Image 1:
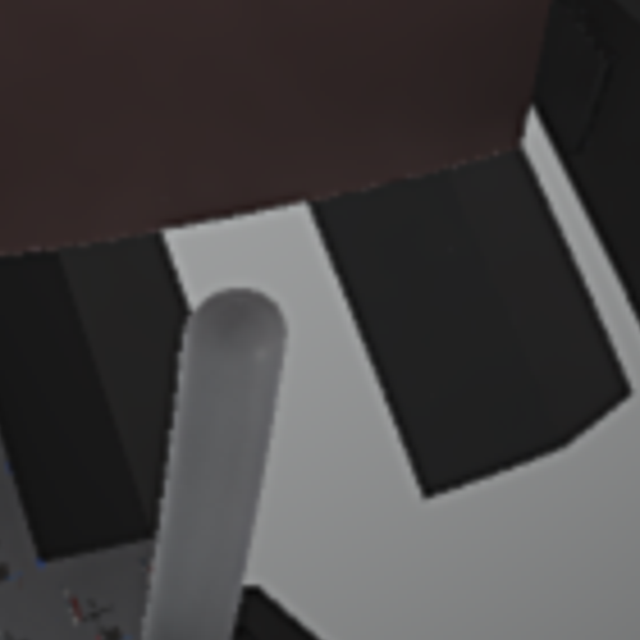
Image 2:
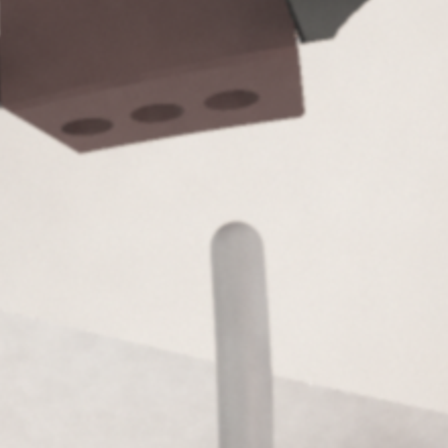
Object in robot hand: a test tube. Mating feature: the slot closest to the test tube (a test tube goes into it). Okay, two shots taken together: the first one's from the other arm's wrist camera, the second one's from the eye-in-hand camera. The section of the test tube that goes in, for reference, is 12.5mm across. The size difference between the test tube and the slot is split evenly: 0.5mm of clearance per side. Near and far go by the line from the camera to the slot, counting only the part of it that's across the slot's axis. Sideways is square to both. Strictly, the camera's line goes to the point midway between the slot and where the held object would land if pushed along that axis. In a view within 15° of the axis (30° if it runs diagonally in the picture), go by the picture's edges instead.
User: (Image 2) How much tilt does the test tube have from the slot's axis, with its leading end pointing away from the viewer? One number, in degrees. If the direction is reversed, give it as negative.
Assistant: 5.7

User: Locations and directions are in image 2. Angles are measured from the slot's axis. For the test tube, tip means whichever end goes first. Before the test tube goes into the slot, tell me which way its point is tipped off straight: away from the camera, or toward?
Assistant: Away

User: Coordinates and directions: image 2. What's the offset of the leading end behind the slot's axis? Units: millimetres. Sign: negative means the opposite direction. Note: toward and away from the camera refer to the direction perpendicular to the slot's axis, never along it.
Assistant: -2
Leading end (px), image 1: (240, 297)
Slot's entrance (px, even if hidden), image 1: (285, 87)
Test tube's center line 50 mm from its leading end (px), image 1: (199, 569)
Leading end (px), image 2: (234, 222)
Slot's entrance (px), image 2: (231, 100)
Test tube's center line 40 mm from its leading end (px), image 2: (245, 402)
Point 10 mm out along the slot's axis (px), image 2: (237, 140)
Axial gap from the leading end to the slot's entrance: 29 mm
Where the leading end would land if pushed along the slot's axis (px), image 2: (218, 100)
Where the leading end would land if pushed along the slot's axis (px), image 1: (268, 100)

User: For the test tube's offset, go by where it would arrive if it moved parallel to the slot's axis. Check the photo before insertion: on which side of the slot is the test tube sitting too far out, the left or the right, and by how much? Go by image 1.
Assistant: The left, 2 mm

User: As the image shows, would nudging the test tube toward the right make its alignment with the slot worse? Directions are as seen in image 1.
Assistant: No
